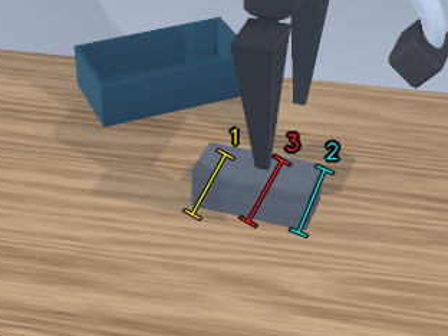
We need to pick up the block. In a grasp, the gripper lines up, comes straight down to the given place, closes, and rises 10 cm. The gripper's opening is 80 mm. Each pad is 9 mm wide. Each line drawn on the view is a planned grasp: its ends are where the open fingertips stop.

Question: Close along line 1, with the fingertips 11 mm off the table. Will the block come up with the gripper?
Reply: Yes
